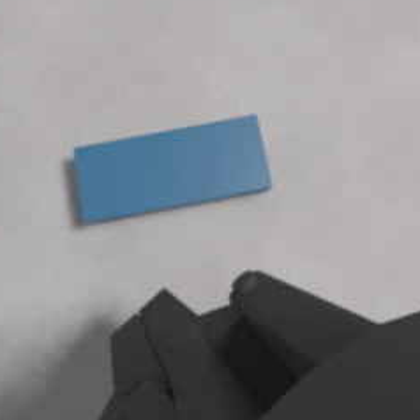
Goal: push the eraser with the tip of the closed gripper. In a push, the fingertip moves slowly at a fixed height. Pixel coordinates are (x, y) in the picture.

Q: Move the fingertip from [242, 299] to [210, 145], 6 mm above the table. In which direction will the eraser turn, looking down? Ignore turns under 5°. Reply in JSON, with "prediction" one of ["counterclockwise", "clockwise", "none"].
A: {"prediction": "counterclockwise"}
